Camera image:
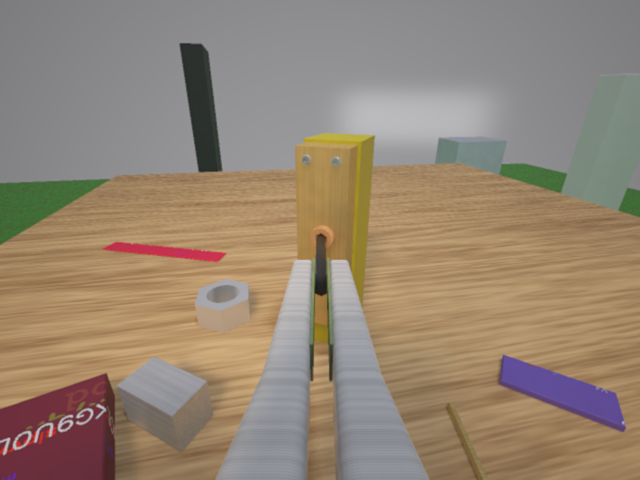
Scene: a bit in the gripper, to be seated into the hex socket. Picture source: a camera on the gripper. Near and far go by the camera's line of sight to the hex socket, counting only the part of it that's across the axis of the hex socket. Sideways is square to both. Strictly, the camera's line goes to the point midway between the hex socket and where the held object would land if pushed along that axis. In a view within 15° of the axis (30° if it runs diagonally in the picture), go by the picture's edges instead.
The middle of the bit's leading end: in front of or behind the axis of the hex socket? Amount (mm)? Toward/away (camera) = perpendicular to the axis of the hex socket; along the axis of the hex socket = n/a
1 mm in front
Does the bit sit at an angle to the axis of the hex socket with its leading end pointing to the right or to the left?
left
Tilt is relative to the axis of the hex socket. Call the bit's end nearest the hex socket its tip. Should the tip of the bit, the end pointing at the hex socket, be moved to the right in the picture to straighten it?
Yes
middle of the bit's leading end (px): (320, 240)
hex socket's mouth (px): (320, 239)
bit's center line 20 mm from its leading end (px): (320, 261)
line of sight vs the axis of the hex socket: 30.9 deg
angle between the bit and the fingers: 5.7 deg
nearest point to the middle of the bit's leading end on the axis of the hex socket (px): (319, 240)
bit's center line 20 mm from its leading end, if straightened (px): (303, 259)
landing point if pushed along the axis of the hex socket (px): (322, 238)
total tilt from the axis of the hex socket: 20.5 deg
